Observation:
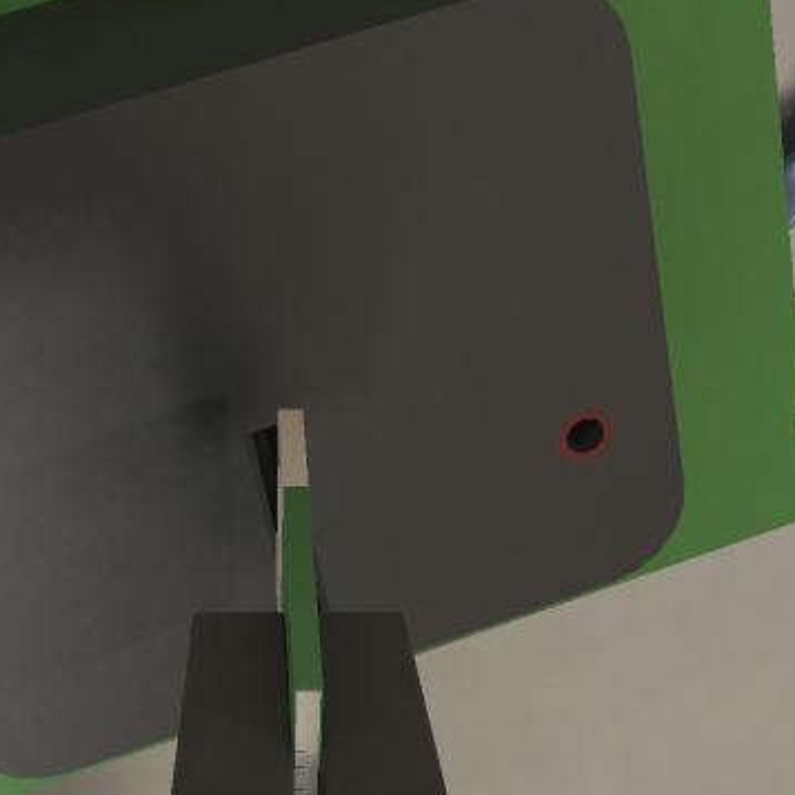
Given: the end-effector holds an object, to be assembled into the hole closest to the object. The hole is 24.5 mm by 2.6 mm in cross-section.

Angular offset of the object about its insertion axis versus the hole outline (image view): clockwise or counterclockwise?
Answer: clockwise
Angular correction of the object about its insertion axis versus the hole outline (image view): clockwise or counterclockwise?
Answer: counterclockwise
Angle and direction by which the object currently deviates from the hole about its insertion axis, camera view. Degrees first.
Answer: 12° clockwise
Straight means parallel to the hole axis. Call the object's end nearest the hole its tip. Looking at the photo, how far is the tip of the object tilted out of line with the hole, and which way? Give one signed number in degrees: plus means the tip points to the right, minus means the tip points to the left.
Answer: 13°
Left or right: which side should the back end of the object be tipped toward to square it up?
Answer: Right
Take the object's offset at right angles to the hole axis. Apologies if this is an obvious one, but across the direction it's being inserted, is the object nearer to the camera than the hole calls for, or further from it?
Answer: nearer
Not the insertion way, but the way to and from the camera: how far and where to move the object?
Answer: 6.4 mm farther from the camera
